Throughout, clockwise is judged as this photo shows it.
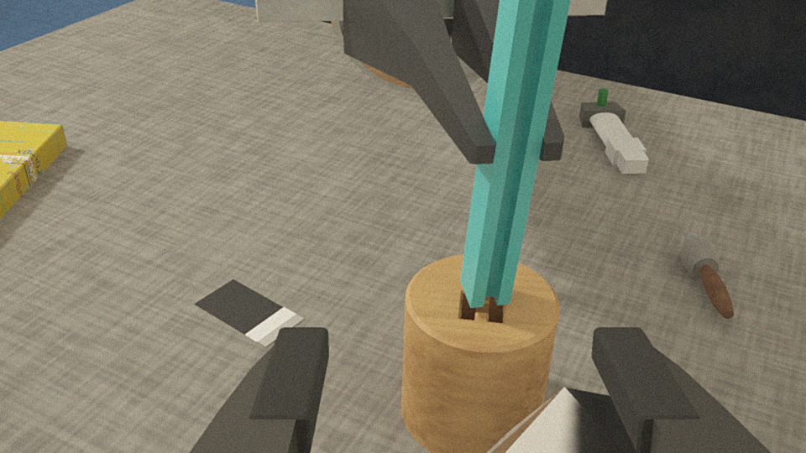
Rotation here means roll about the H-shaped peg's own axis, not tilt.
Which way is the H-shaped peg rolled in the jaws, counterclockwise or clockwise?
Counterclockwise
